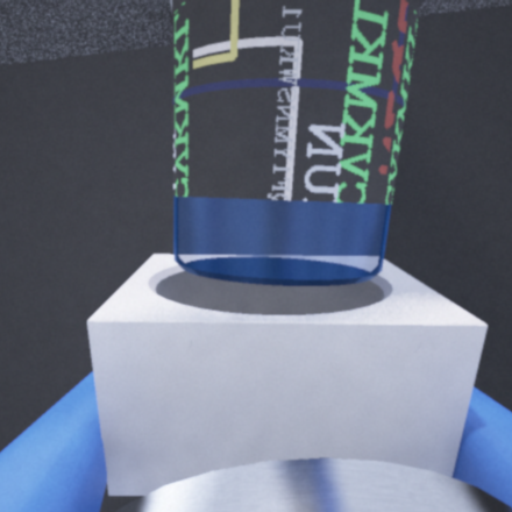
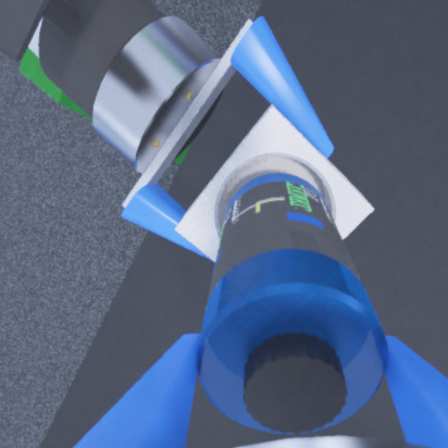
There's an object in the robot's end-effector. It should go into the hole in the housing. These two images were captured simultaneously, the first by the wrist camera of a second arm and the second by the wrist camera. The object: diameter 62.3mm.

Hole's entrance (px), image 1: (268, 279)
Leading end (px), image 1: (275, 268)
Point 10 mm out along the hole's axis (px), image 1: (269, 245)
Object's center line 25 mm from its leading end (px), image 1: (281, 182)
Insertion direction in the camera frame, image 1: [-0.01, 0.93, 0.38]
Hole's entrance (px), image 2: (274, 217)
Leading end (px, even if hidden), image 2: (276, 226)
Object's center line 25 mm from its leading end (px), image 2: (278, 242)
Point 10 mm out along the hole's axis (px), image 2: (274, 222)
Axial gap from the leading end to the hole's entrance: 0.0024 m
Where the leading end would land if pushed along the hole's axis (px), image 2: (276, 225)
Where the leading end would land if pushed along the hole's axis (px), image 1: (275, 276)
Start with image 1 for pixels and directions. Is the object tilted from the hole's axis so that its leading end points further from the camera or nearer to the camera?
Nearer
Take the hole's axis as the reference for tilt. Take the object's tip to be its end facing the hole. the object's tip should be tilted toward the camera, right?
no
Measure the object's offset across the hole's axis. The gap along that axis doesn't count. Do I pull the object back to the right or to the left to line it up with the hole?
left
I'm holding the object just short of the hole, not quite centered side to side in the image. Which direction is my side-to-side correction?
Leftward.
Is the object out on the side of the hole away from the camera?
Yes
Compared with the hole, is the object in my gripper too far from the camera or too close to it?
It's too far from the camera.
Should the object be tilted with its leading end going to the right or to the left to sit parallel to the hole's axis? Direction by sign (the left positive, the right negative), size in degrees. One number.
-1
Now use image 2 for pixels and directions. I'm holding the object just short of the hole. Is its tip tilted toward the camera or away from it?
Toward the camera.
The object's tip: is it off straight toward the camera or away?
Toward, by 4°.
